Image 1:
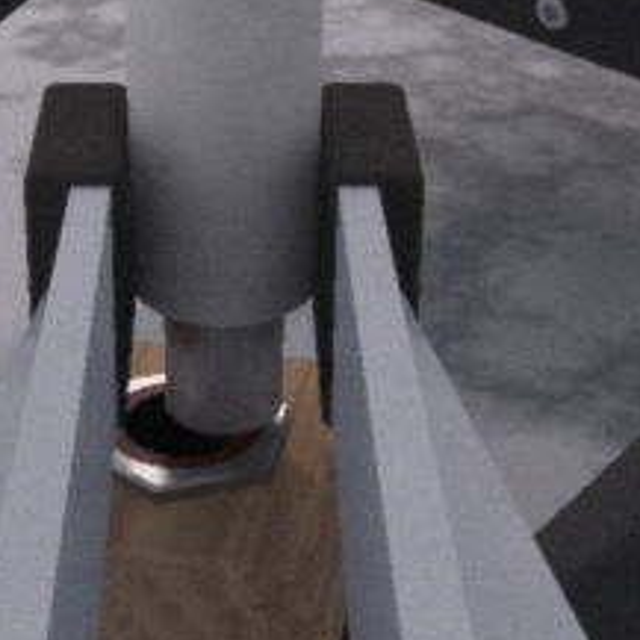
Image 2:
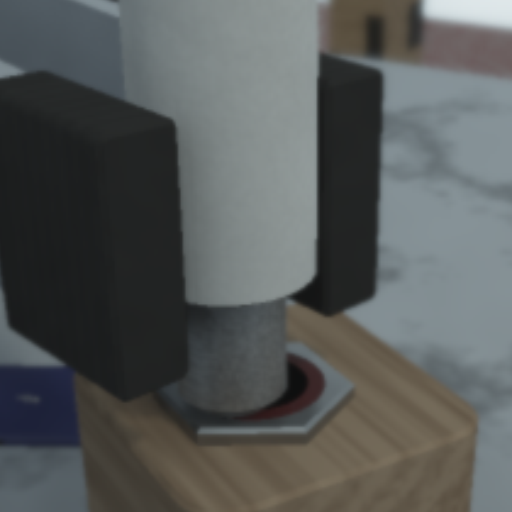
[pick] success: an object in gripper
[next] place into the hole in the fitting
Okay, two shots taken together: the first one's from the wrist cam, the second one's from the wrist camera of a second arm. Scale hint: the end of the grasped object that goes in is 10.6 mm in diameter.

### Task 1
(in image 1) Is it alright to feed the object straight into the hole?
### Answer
Not yet. Move the object 4 mm to the left and 1 mm nearer to the camera. Then slide it straight in.
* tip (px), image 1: [224, 415]
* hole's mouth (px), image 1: [183, 423]
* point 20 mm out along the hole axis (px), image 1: [181, 225]
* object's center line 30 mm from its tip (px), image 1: [224, 111]
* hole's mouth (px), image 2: [254, 382]
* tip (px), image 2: [232, 397]
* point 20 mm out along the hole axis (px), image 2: [249, 194]
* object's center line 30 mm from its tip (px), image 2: [222, 95]
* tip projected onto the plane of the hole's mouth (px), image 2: [232, 399]
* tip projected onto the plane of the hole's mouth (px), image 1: [224, 416]
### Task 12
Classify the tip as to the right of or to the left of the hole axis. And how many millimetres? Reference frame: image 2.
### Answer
left, 2 mm
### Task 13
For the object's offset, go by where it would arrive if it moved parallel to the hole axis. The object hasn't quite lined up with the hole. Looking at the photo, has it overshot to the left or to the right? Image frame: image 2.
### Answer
It has overshot to the left.
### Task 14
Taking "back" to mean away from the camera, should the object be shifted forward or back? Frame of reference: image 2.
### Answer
back
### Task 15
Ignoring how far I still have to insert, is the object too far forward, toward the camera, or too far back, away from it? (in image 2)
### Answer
It's too far forward.
